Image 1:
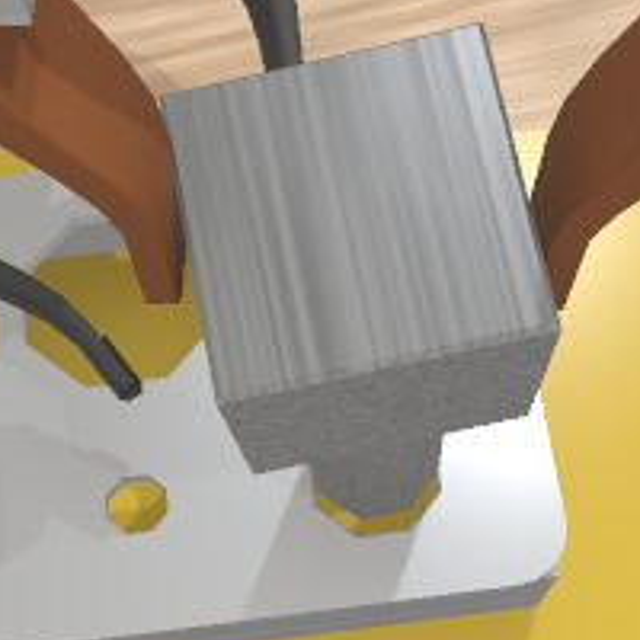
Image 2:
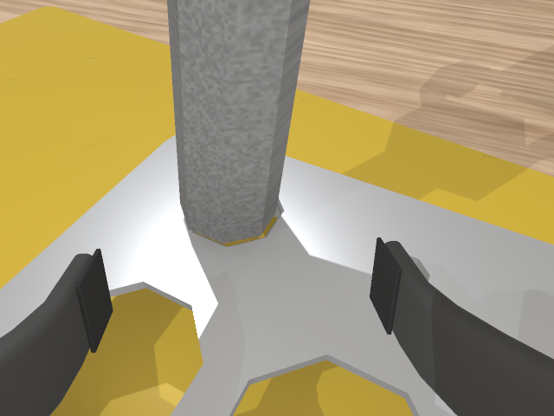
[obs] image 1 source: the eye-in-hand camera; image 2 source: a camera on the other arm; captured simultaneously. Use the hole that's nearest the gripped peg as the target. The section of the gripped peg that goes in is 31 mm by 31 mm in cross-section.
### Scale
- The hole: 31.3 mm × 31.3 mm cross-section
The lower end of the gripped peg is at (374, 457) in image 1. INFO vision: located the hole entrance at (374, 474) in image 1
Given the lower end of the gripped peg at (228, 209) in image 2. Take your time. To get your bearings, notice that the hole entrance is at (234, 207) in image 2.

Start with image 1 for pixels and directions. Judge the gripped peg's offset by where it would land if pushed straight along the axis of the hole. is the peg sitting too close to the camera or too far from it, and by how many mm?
too far from the camera, 3.6 mm
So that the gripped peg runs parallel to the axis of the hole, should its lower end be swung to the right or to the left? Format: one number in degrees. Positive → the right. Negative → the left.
-3
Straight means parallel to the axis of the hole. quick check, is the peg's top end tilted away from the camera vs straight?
no
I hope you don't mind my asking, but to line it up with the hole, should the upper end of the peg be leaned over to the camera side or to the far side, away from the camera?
Far side
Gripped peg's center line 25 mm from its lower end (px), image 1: (371, 427)
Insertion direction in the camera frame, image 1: [0.02, 0.28, 0.96]
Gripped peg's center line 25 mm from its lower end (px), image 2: (231, 152)
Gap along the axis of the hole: 2.2 mm
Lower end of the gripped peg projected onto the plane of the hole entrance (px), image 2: (228, 214)
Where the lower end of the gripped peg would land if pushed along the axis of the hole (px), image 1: (373, 461)
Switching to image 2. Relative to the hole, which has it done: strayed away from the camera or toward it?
toward
